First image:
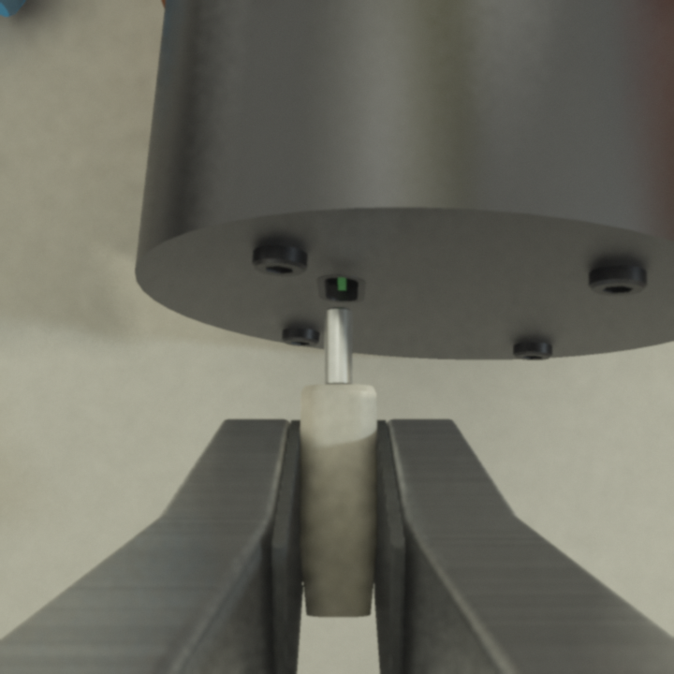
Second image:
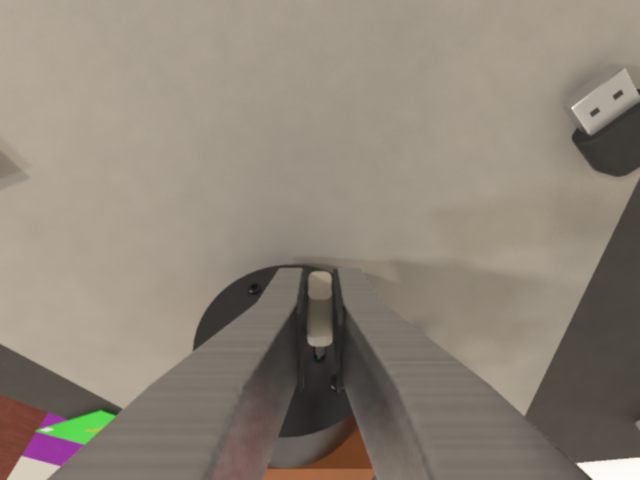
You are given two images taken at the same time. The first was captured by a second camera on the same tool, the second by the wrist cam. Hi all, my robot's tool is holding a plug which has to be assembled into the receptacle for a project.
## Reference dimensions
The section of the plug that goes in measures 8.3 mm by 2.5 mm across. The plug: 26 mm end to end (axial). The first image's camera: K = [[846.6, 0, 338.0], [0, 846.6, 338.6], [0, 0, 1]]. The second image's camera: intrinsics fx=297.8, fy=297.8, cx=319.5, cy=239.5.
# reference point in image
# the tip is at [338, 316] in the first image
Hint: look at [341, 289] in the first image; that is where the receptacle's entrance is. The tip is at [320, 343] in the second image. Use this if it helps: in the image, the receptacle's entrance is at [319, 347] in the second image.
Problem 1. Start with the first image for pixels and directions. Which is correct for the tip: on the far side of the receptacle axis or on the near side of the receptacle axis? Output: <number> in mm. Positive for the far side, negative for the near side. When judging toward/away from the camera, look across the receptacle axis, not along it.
-0.1

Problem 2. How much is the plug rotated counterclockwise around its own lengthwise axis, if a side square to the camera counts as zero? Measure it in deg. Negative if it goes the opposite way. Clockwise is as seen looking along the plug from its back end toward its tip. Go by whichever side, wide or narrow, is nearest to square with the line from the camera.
0

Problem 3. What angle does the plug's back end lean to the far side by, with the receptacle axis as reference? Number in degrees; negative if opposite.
0

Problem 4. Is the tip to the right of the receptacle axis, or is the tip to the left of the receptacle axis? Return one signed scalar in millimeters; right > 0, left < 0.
-0.1
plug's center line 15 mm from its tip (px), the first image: [338, 480]
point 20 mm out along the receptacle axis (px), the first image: [327, 507]
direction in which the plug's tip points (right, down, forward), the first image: [0.00, -0.98, 0.19]
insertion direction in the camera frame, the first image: [0.06, -0.98, 0.19]
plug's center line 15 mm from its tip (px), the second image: [320, 312]
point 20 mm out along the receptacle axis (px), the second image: [323, 306]
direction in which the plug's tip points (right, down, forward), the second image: [0.00, 0.75, 0.66]
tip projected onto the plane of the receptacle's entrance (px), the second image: [319, 347]
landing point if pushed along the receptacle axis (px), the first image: [340, 289]

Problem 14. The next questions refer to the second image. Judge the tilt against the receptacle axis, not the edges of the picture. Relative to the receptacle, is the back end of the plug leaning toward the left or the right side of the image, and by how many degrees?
Toward the left side, 4 degrees

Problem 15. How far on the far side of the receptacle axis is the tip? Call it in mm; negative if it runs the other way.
-0.1
